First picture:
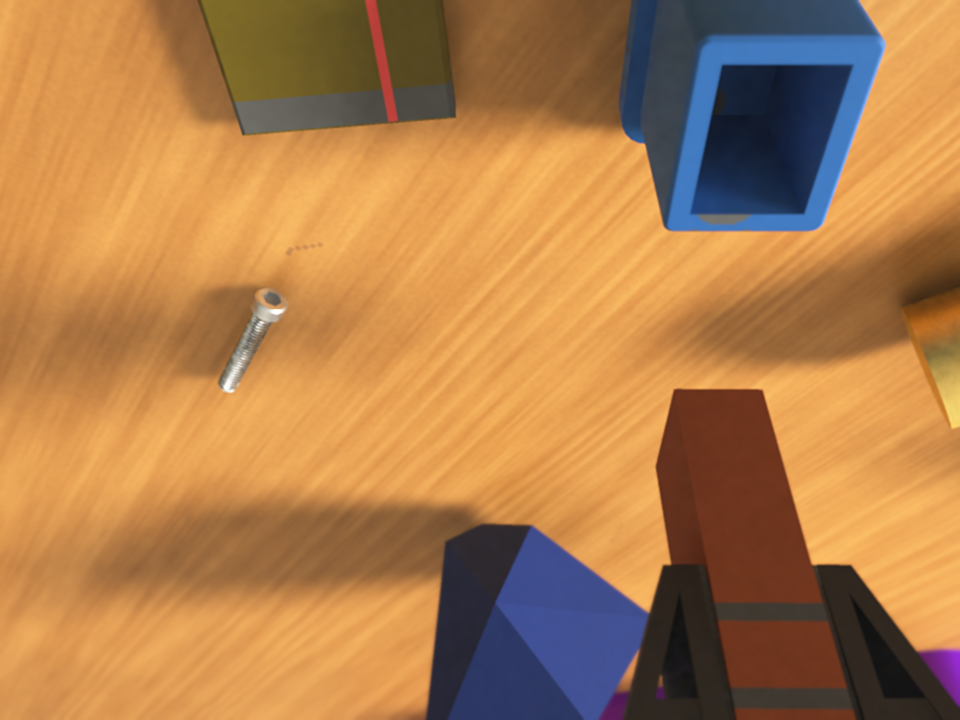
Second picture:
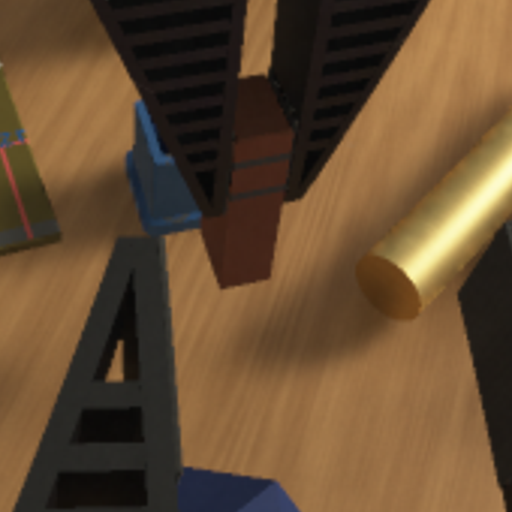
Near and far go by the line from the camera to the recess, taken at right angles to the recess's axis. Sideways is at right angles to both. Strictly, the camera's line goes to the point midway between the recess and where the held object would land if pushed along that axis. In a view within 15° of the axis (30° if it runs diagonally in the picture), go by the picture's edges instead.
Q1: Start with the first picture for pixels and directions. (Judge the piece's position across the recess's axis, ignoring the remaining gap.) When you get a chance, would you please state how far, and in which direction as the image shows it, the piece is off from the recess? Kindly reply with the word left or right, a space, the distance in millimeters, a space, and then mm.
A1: left 13 mm
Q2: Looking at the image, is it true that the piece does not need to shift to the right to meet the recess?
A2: No
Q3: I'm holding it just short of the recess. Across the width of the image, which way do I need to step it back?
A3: To the right.
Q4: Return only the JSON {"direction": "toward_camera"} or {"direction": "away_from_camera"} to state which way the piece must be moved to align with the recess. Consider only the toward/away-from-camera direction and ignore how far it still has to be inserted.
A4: {"direction": "toward_camera"}
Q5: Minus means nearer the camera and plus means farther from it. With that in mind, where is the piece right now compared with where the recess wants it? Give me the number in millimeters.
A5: +36 mm
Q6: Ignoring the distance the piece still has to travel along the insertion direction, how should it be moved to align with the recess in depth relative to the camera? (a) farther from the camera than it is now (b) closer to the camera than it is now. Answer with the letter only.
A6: b
